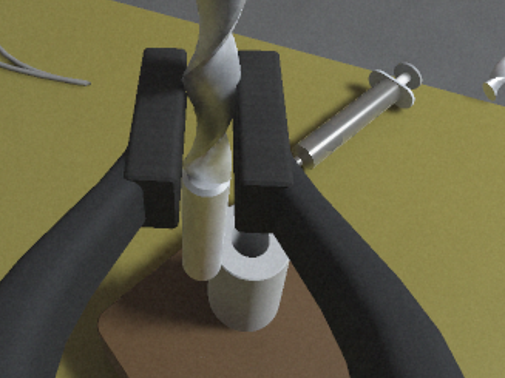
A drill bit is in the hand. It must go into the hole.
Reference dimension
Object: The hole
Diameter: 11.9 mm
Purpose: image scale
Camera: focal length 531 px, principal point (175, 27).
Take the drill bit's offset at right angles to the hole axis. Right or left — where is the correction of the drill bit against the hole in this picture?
Right
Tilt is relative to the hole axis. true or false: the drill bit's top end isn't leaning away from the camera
true
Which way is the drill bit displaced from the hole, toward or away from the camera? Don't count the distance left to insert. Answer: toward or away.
toward
